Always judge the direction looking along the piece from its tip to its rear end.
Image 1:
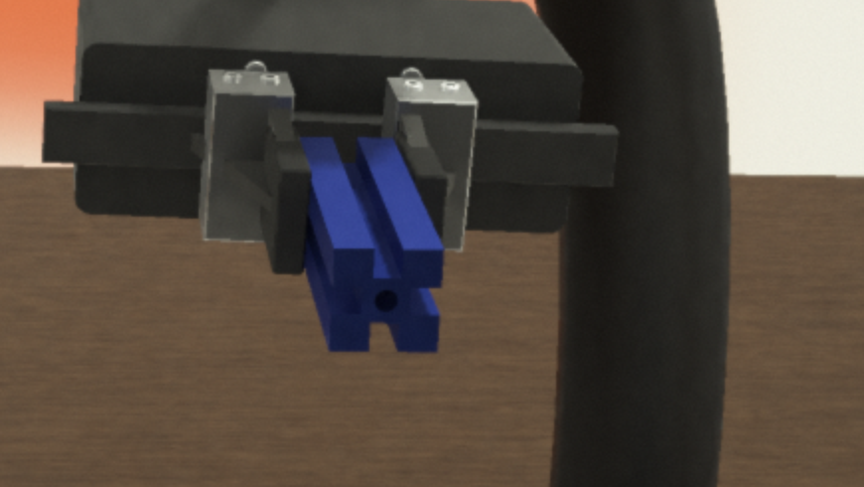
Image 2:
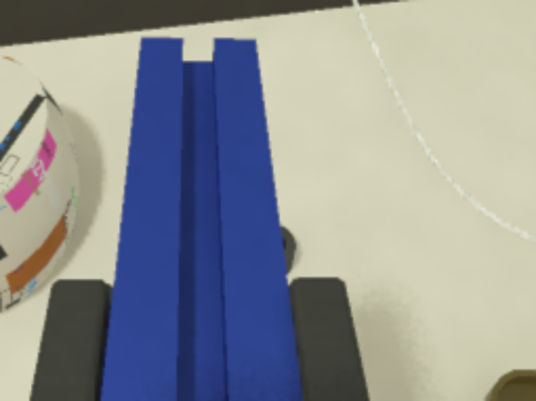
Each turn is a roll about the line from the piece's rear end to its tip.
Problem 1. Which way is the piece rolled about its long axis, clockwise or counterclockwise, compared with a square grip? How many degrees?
Counterclockwise, 2°
